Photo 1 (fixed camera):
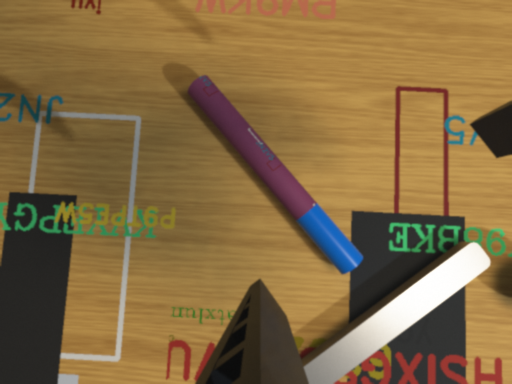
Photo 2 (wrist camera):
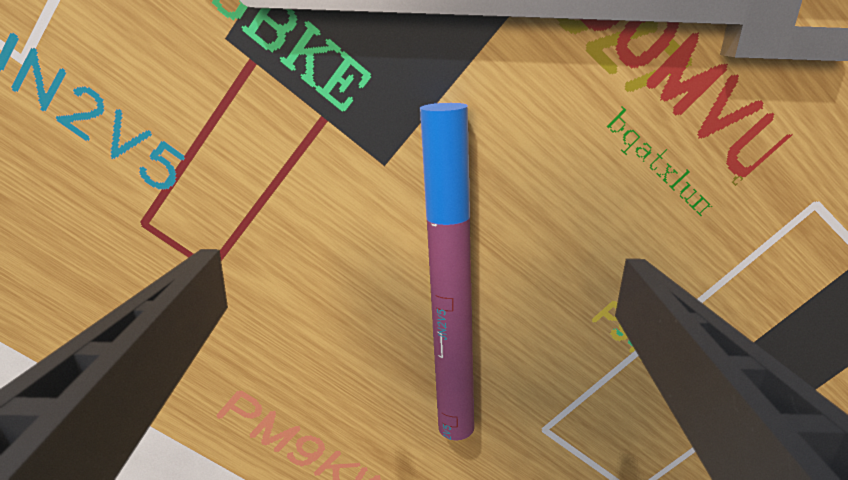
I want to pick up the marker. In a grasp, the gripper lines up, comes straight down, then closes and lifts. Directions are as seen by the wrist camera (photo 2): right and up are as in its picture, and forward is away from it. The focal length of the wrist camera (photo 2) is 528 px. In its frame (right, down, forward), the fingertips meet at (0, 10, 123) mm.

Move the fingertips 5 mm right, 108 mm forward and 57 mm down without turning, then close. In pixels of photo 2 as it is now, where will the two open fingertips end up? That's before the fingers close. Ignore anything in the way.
(328, 390) and (539, 395)

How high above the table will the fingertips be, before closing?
5 mm

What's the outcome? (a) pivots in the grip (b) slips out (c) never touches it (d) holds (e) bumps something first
d
